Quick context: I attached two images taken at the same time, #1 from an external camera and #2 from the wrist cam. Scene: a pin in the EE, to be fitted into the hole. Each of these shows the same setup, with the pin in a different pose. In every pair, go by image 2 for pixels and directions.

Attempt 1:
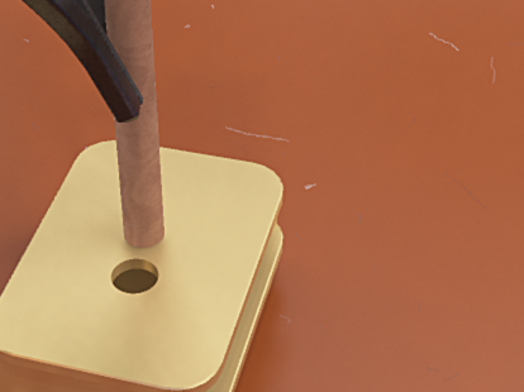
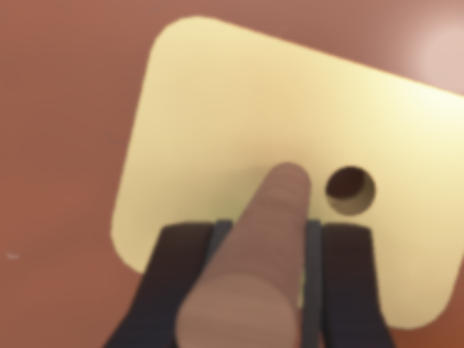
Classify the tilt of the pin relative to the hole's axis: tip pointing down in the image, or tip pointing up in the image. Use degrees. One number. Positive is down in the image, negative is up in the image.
0.3
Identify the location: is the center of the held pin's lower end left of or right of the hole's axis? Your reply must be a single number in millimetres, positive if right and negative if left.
-14.2
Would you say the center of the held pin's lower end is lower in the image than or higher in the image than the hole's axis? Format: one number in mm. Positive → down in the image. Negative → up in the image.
-2.0

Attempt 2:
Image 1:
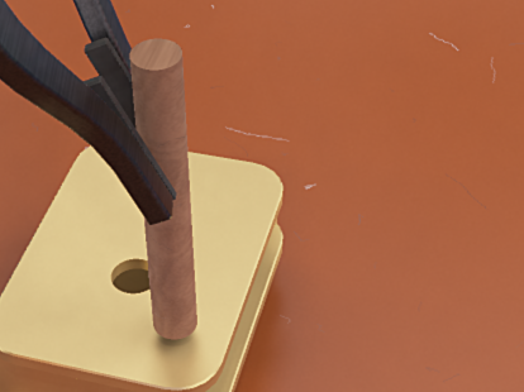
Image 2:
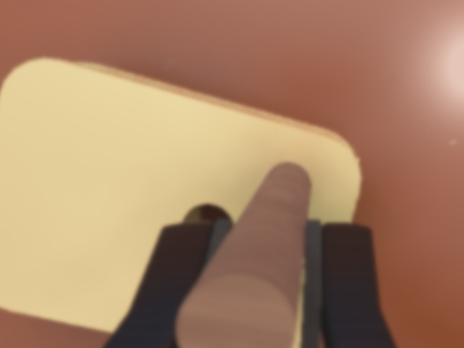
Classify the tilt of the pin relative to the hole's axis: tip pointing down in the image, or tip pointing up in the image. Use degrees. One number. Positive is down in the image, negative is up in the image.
0.0
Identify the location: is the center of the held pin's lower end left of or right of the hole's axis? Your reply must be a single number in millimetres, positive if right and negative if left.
18.8
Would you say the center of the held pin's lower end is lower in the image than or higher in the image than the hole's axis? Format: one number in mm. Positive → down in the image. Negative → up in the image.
-10.5
